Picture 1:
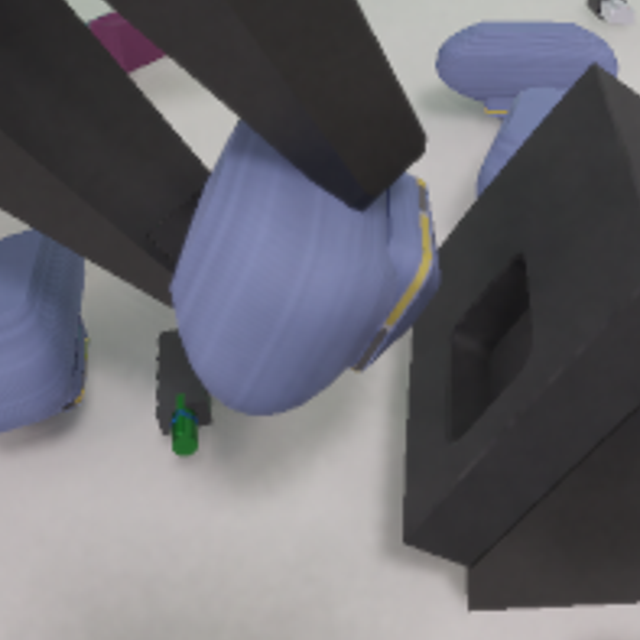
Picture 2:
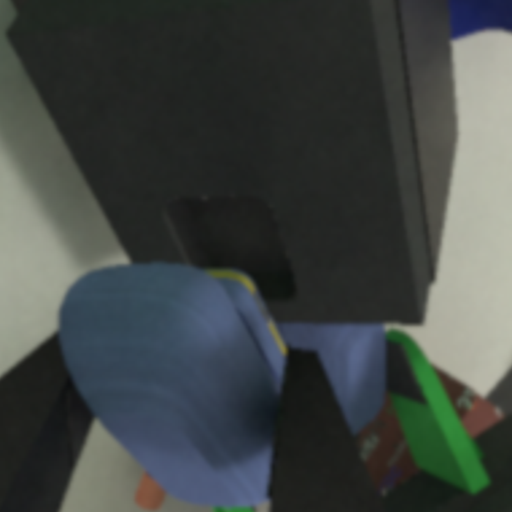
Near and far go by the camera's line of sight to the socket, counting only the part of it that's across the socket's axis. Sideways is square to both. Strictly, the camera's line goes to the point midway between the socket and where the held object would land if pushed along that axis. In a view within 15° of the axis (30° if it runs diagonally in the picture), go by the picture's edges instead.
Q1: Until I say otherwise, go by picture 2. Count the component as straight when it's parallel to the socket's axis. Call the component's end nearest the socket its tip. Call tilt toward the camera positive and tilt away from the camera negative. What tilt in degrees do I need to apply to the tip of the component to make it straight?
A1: -4°

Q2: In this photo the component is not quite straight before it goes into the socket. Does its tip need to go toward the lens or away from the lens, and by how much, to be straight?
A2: Away from the lens, 4°

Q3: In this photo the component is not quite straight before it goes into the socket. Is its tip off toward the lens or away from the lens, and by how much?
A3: Toward the lens, 4°

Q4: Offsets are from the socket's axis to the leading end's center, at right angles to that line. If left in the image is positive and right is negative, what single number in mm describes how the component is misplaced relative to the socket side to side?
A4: -0.9 mm

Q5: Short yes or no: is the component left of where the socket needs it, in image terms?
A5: No

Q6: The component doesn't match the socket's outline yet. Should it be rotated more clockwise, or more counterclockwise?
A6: It should be rotated more clockwise.

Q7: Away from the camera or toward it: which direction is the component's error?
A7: Toward the camera.

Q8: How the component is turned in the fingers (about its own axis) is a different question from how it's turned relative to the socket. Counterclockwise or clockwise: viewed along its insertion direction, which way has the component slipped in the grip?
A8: It has slipped counterclockwise in the grip.

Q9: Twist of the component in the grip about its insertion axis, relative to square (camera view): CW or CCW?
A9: CCW

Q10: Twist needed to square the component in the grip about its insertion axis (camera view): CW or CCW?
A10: CW
